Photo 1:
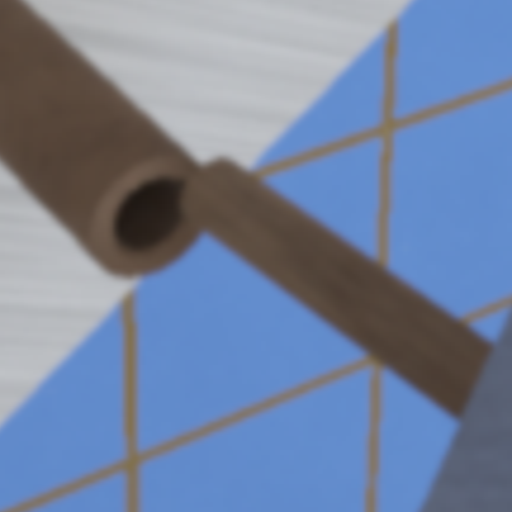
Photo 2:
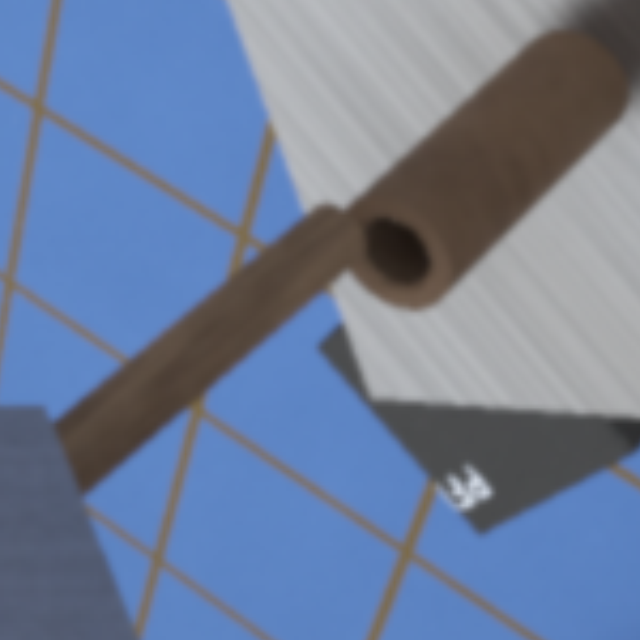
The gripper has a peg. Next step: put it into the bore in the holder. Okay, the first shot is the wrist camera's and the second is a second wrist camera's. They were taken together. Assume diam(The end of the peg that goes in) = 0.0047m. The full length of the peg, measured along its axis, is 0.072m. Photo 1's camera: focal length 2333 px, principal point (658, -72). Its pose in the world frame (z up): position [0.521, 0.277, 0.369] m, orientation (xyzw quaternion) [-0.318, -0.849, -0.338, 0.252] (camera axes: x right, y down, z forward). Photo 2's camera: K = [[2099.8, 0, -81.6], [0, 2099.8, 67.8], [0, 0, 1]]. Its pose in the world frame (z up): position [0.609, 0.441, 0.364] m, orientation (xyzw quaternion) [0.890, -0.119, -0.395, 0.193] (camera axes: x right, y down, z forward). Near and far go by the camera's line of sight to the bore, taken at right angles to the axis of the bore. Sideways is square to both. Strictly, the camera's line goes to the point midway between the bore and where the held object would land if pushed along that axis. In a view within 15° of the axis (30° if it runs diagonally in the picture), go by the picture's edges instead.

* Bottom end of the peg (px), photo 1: (212, 191)
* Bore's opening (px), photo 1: (153, 217)
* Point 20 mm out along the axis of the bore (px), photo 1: (329, 390)
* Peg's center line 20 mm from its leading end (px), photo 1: (409, 333)
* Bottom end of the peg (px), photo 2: (337, 233)
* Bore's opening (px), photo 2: (392, 254)
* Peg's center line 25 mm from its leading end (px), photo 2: (96, 435)
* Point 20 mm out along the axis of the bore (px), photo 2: (224, 414)
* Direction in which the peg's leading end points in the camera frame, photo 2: [0.70, -0.46, 0.54]
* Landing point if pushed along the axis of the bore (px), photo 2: (340, 230)
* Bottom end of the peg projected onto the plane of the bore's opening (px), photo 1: (209, 188)

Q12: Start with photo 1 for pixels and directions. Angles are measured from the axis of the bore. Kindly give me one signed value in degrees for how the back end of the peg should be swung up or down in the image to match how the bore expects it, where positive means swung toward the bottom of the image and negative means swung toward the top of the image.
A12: +5°

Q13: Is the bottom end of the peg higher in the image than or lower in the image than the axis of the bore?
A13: Higher

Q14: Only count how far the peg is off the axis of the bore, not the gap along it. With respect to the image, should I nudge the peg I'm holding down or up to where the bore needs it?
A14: down

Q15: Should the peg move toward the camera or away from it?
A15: toward

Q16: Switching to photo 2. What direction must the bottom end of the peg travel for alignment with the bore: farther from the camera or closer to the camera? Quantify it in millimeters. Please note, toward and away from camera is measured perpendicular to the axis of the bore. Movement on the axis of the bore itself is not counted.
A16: Closer, 2.1 mm
